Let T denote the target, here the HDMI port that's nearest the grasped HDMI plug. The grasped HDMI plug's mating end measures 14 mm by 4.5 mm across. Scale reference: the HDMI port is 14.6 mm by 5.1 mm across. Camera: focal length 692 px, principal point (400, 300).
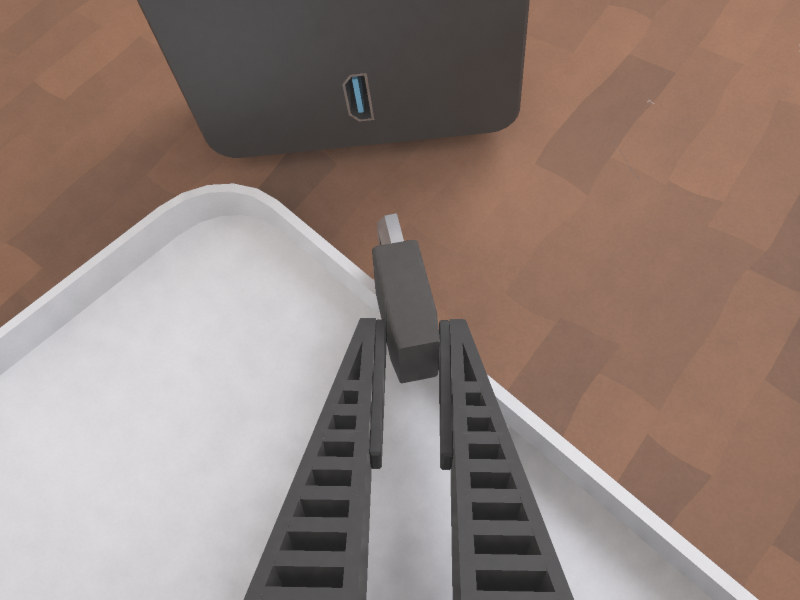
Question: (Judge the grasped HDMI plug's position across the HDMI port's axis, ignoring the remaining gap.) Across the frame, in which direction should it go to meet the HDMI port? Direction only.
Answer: left
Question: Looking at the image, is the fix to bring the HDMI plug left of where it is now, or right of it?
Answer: The fix is to bring it left.
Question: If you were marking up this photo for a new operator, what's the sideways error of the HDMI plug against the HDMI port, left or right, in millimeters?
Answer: Right, 6 mm
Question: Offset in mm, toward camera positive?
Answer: -1 mm
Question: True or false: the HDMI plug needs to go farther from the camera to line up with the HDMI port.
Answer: False
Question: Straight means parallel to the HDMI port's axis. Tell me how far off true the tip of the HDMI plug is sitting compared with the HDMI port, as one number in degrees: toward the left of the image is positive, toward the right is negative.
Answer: 9°
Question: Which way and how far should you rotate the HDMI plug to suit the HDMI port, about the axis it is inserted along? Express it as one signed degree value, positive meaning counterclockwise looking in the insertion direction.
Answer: +4°
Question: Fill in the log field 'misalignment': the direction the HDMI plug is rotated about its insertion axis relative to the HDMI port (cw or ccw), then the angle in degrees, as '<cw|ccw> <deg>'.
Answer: cw 4
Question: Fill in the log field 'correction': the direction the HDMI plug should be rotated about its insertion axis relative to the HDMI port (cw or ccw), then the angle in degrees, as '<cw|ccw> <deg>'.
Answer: ccw 4
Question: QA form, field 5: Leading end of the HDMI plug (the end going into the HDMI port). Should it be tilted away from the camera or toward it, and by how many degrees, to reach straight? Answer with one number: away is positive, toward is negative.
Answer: -3°
